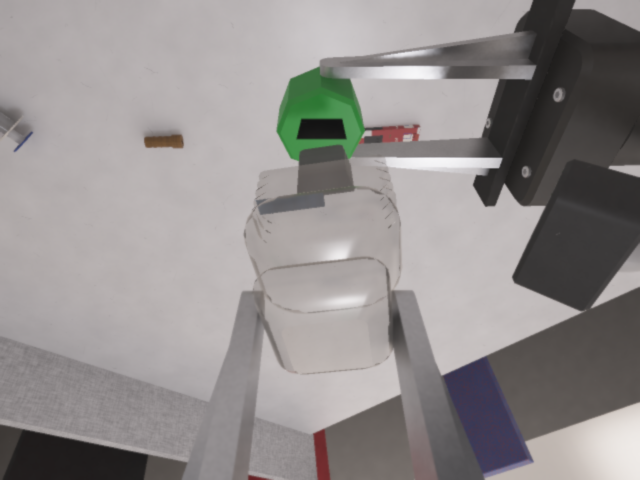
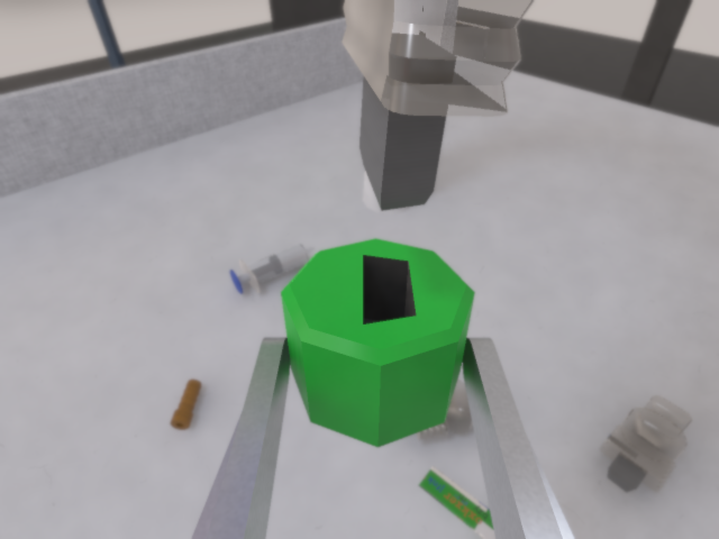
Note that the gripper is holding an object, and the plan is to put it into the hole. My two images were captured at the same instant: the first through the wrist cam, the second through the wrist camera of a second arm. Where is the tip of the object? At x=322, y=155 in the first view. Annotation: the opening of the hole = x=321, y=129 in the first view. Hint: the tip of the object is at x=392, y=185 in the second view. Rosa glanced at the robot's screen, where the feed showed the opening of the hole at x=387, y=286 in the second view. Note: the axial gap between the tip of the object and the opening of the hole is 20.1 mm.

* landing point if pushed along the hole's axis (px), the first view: x=321, y=128
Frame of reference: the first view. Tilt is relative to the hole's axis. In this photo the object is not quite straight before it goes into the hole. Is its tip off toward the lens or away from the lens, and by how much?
Away from the lens, 4°
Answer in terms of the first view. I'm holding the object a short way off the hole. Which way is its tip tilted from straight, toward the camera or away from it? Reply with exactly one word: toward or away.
away
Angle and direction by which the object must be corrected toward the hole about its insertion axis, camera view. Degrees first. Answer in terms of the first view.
9° clockwise
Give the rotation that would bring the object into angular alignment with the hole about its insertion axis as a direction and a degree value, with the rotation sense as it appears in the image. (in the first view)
clockwise 9 deg
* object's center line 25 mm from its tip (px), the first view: x=323, y=192
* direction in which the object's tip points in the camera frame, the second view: [-0.06, 0.81, 0.58]
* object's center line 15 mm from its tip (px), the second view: x=403, y=85
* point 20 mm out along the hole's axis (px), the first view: x=322, y=155
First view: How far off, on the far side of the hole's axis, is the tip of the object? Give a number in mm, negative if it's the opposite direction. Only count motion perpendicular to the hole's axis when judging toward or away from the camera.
-0.2
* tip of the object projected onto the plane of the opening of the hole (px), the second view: x=388, y=286
